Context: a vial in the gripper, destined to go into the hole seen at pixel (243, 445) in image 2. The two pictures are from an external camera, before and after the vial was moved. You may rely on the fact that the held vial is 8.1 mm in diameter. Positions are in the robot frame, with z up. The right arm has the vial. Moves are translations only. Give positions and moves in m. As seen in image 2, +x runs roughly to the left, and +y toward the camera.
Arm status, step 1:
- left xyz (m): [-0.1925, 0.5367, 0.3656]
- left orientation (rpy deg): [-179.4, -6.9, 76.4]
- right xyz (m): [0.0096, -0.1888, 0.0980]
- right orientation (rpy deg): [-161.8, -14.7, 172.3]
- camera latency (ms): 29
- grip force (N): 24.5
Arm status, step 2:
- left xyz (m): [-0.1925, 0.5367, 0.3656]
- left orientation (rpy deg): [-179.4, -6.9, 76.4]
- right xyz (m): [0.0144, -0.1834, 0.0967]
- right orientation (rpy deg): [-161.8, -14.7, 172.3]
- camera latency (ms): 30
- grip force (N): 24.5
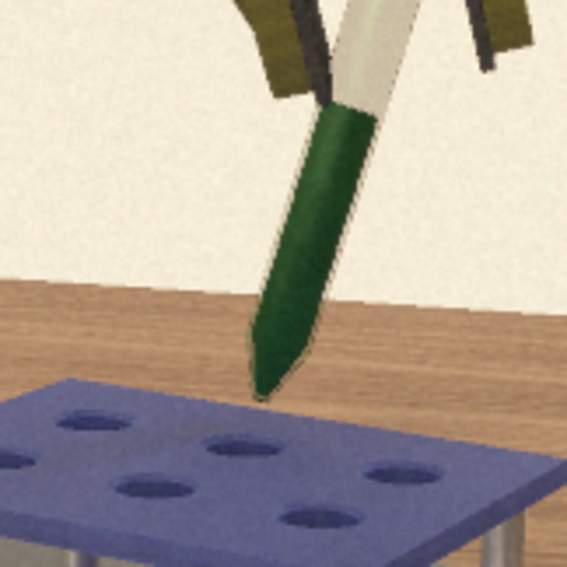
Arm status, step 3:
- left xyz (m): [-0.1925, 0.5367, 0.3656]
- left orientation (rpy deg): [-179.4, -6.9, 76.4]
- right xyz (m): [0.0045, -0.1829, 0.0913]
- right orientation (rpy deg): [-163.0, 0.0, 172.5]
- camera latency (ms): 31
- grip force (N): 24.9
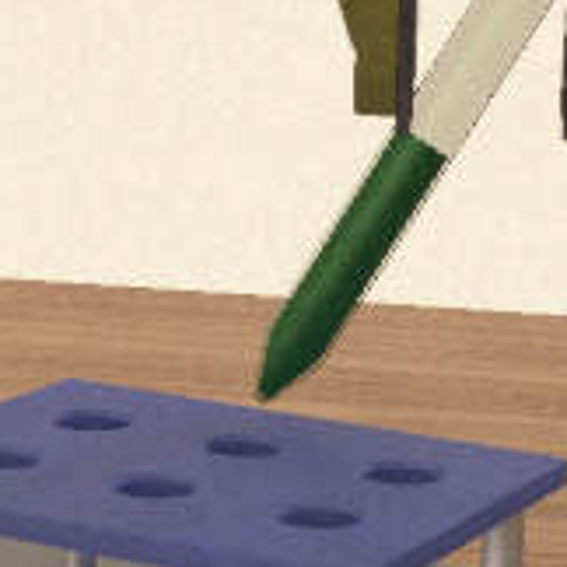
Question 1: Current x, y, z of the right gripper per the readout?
[0.0045, -0.1829, 0.0913]
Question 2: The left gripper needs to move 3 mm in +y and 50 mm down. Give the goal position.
[-0.1925, 0.5397, 0.3156]
